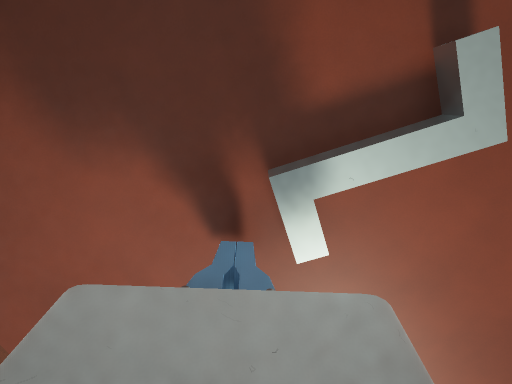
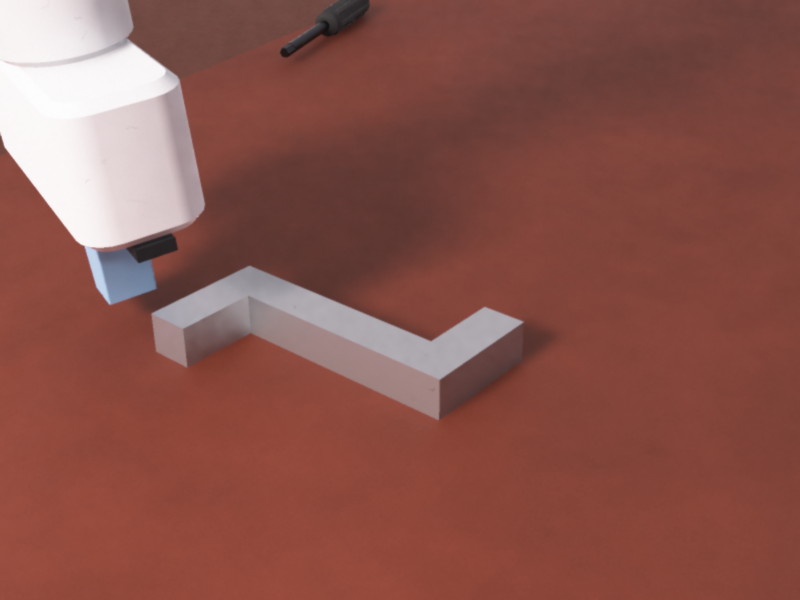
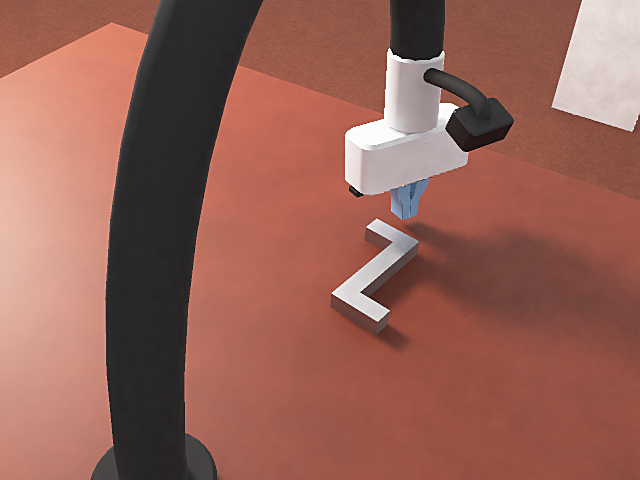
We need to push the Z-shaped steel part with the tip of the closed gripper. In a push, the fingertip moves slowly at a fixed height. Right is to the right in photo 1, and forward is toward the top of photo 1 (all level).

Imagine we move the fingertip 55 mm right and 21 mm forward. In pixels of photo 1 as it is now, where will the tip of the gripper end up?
(335, 223)

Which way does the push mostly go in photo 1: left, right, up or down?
right

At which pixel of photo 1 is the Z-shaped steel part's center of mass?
(378, 156)

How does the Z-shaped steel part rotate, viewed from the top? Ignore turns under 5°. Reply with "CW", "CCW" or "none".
CCW

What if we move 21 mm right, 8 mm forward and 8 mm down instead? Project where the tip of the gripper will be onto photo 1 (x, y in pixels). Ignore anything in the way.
(272, 237)

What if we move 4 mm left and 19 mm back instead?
(230, 285)
